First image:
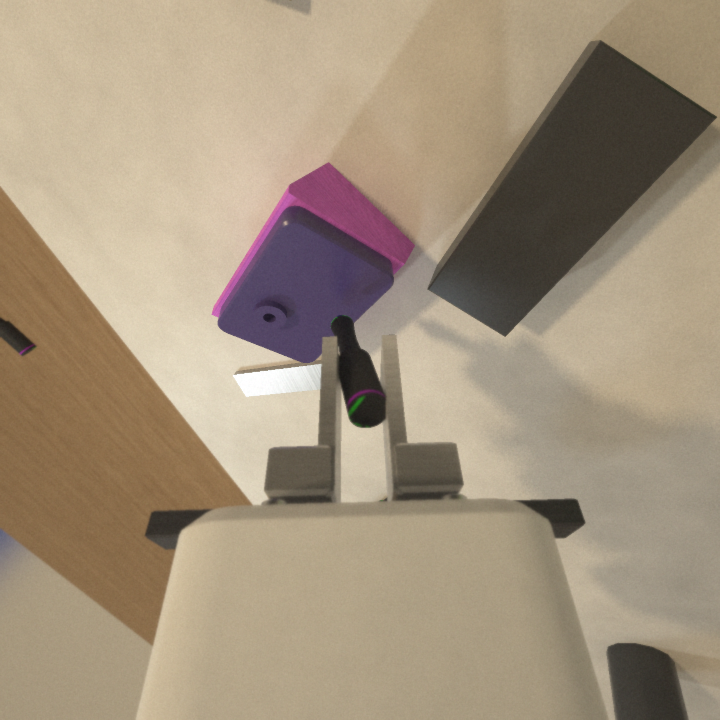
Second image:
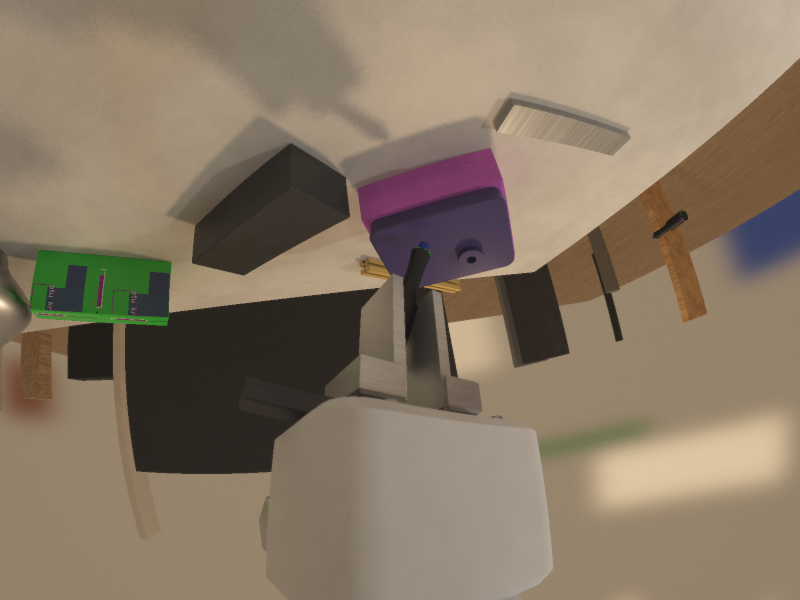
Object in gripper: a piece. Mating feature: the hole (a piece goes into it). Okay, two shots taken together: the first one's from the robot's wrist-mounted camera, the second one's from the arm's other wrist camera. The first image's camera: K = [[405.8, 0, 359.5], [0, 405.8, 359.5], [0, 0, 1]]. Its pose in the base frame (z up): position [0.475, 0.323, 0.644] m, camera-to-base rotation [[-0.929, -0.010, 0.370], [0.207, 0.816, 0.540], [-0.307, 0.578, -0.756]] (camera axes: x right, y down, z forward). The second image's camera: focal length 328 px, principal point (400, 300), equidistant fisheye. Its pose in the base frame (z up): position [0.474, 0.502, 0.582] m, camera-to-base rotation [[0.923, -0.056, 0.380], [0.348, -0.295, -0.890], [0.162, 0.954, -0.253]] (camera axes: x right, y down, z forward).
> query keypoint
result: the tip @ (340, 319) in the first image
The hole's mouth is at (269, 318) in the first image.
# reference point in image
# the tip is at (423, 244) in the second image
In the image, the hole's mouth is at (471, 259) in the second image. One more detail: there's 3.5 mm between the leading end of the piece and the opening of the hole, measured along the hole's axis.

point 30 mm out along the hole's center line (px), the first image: (259, 384)
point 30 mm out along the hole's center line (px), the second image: (482, 312)
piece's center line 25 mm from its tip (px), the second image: (407, 294)
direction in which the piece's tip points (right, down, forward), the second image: [0.29, -0.86, 0.43]
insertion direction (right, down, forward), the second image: [-0.02, -0.79, 0.61]
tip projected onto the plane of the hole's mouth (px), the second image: (423, 239)
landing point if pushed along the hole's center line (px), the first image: (340, 312)
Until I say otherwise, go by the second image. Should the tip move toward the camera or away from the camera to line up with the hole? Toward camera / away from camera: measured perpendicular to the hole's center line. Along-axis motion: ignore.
away
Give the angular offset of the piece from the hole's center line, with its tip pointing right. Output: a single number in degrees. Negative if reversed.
+20
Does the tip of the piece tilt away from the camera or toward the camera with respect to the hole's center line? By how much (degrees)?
toward, 7 degrees
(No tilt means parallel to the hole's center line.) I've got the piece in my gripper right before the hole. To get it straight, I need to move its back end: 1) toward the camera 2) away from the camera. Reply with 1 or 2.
1
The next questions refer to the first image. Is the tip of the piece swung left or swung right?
It's swung left.
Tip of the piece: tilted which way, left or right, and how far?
6° to the left
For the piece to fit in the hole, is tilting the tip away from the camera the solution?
No
